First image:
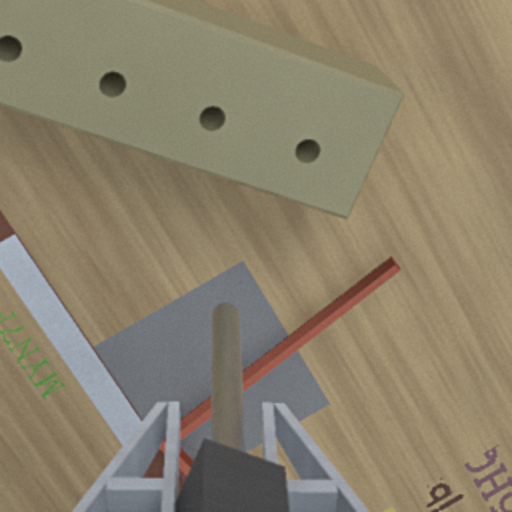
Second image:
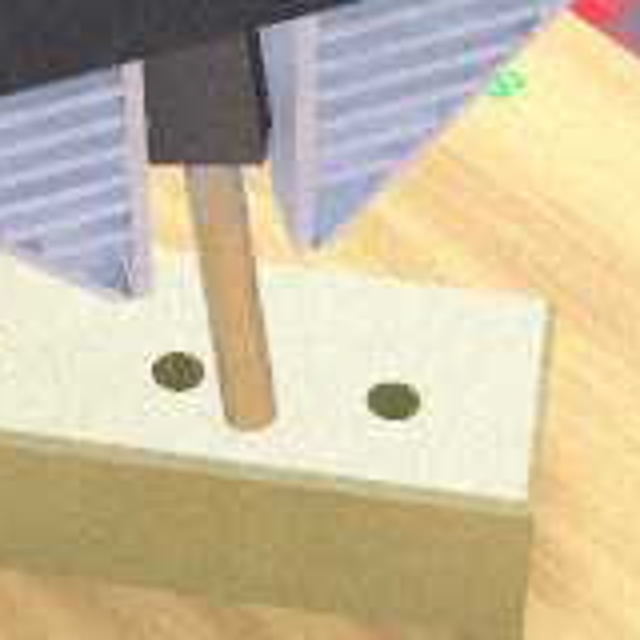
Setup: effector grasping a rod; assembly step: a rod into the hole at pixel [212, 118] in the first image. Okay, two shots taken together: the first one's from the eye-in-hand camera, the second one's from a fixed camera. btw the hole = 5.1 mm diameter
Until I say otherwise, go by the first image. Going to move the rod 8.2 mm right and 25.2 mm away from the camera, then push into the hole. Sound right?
Not yet. That move goes the wrong way. Tilt the rod's tail end 9 deg right, pivoting on its tip. Move the rod 8.2 mm right and 25.2 mm toward the camera. Then push it straight in.
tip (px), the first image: [226, 314]
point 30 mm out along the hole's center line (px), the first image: [240, 193]
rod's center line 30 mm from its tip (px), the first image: [228, 452]
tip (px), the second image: [250, 411]
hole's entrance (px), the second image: [178, 371]
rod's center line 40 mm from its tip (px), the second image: [198, 76]
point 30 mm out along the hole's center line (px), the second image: [188, 132]
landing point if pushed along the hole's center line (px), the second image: [240, 586]
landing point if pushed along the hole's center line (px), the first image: [207, 246]
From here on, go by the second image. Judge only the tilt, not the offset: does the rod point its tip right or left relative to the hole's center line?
right
